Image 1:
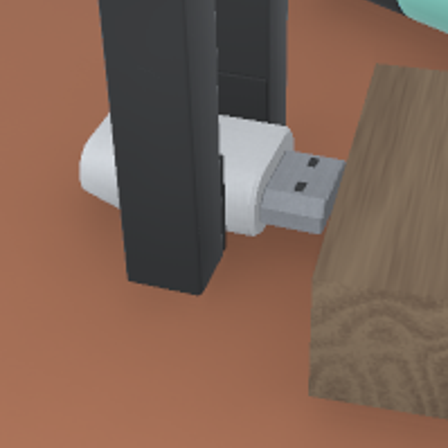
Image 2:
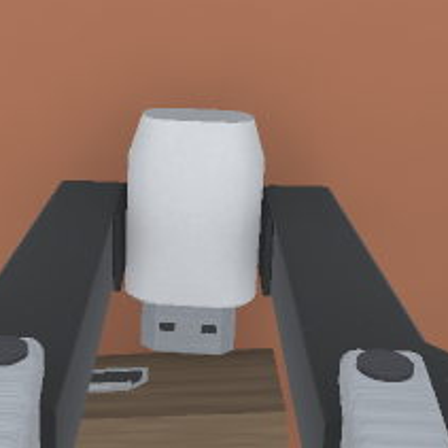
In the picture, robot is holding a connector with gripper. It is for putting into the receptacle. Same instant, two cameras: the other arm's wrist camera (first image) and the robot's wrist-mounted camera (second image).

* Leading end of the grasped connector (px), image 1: (335, 192)
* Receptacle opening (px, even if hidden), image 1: (341, 235)
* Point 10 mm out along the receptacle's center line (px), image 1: (265, 225)
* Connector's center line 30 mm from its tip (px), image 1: (139, 155)
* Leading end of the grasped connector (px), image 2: (186, 347)
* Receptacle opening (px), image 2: (94, 380)
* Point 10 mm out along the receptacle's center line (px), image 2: (87, 319)
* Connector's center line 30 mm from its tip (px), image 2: (196, 156)
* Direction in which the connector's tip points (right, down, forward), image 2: [-0.03, 0.97, 0.26]
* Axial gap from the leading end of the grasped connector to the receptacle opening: 3.0 mm
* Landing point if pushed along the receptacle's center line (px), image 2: (188, 364)
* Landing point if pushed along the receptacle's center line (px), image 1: (357, 195)
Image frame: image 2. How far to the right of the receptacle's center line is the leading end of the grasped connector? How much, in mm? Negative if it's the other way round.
14.4
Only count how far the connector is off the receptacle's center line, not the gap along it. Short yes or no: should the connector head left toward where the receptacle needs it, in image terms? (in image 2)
Yes
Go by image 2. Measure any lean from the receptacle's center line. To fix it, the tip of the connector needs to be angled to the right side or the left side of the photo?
It needs to be angled to the right side.
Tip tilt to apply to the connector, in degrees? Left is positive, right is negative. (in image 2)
-6.2°
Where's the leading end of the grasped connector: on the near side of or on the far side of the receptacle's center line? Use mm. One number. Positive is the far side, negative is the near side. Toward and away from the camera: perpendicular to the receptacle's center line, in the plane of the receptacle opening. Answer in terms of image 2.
2.2
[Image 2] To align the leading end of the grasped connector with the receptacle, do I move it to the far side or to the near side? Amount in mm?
Near side, 2.2 mm
